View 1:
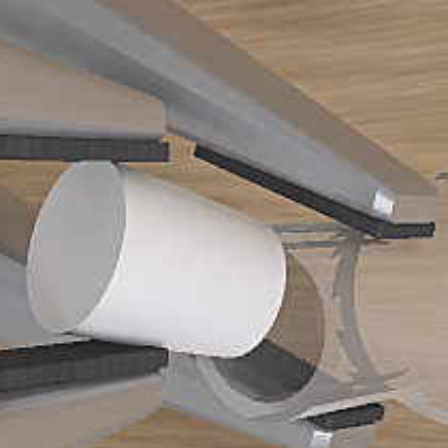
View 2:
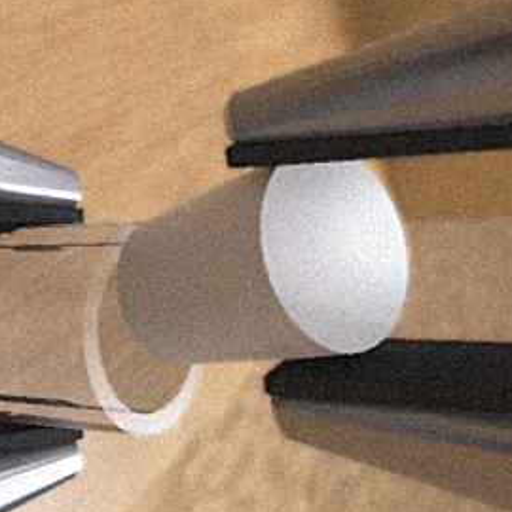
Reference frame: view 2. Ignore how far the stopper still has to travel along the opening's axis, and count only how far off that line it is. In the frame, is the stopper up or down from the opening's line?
It's up from the line in the frame.

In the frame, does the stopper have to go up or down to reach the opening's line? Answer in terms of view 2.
It has to go down in the frame.

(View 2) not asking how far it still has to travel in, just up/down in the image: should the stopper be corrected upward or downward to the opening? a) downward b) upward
a

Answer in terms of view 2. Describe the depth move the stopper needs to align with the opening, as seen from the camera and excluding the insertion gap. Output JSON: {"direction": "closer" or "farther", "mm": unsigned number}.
{"direction": "farther", "mm": 1}

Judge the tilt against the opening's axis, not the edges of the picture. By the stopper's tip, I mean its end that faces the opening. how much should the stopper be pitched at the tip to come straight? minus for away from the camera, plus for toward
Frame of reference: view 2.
+16°

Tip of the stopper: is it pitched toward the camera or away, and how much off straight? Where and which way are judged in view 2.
Away, 16°

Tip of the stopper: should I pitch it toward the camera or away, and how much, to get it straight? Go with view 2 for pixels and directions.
Toward, 16°

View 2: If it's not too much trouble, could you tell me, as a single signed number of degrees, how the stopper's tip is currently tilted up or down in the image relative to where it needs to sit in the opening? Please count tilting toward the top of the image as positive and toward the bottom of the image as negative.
-9°
